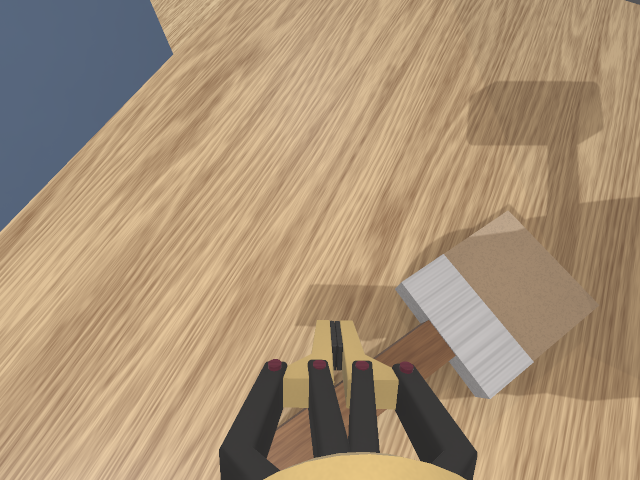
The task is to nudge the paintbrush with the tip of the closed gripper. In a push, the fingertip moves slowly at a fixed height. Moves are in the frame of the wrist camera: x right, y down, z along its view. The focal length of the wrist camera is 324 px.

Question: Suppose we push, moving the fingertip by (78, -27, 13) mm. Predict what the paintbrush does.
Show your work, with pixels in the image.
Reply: The push goes from (334, 331) to (492, 268).
In the image, it goes mostly right.
The center of mass is at (452, 327).
The push's line passes above the center of mass.
Pushing right, above the center of mass, turns it clockwise.
Answer: It slides, and turns clockwise by about 30° (seen from above).

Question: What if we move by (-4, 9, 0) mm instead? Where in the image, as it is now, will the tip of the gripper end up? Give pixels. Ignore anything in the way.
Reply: (326, 351)

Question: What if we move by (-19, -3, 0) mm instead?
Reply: (291, 325)
